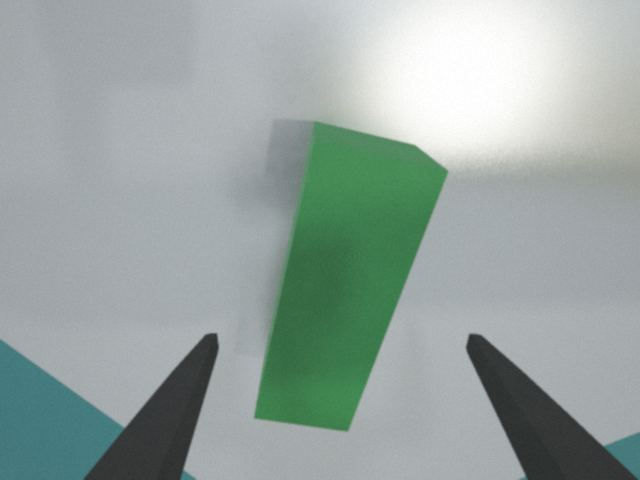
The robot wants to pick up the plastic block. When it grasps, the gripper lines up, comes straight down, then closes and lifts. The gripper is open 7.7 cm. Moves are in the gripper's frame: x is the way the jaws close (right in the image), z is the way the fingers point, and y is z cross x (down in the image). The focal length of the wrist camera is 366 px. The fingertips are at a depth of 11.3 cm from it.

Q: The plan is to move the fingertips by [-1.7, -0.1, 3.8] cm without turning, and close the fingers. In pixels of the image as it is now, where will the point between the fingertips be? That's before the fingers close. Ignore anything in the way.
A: [295, 273]

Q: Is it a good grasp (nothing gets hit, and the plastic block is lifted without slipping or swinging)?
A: Yes

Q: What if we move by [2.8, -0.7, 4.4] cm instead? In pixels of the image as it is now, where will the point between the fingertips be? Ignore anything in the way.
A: [405, 255]

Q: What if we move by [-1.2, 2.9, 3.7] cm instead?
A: [307, 334]
